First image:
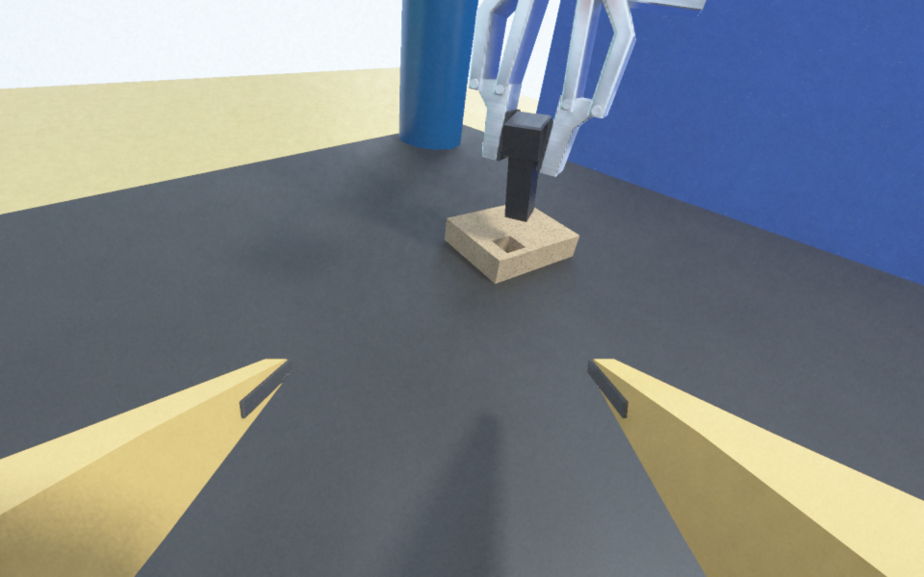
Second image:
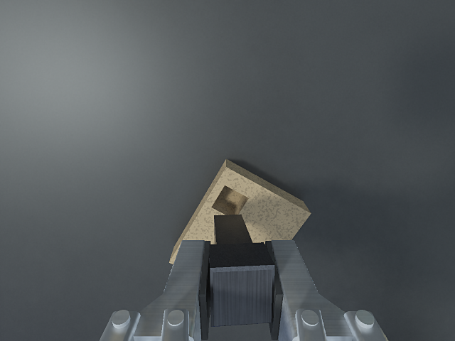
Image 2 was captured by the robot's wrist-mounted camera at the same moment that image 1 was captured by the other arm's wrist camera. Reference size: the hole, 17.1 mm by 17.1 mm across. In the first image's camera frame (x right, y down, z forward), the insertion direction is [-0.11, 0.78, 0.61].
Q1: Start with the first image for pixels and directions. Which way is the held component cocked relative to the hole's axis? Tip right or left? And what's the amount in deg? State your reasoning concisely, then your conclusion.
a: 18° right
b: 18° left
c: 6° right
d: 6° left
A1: Tip at (519, 214)
50 mm back along its center line: (526, 138)
If it were straight, that would be at (536, 136)
The difference has a component of 9.5 px left
At about 1.76 px/mm, that's 9.5 / 1.76 = 5.4 mm
Its tail end leans asin(5.4 / 50) = 6° that way, so its tip points right
Final answer: c
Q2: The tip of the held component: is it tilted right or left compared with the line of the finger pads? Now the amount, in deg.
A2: Right, 5°
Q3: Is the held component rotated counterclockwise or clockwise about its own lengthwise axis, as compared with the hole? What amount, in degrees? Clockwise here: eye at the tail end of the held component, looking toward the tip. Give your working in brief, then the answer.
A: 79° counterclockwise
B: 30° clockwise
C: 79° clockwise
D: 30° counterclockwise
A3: Across its tip, its midline runs from (509, 211) to (529, 216)
Matched to the hole, that would run from (512, 209) to (526, 219)
So it's rolled about 30° counterclockwise
Final answer: D
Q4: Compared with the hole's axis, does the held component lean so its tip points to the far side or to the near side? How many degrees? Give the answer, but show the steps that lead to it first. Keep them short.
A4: Tip at (519, 214)
50 mm back along its center line: (526, 138)
If it were straight, that would be at (536, 136)
The difference has a component of 3.2 px to the near side
At about 0.49 px/mm, that's 3.2 / 0.49 = 6.5 mm
Its tail end leans asin(6.5 / 50) = 7° that way, so its tip points to the far side
Final answer: Far side, 7°
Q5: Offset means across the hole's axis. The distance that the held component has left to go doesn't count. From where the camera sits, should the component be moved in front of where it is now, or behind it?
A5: in front
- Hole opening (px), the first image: (508, 244)
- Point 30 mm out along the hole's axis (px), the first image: (517, 203)
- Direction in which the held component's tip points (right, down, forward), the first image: [0.02, 0.72, 0.69]
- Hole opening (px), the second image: (229, 202)
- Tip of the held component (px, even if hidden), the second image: (227, 227)
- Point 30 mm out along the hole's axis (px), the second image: (230, 227)
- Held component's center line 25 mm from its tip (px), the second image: (232, 248)
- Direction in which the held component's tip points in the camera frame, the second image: [-0.08, -0.16, 0.98]
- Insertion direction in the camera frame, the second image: [0.00, -0.31, 0.95]
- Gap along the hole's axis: 20.8 mm
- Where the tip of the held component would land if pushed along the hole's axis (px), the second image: (227, 210)
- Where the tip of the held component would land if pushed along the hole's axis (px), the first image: (513, 241)
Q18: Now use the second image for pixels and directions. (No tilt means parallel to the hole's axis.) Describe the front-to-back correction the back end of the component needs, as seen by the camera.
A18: Leaning away from the camera
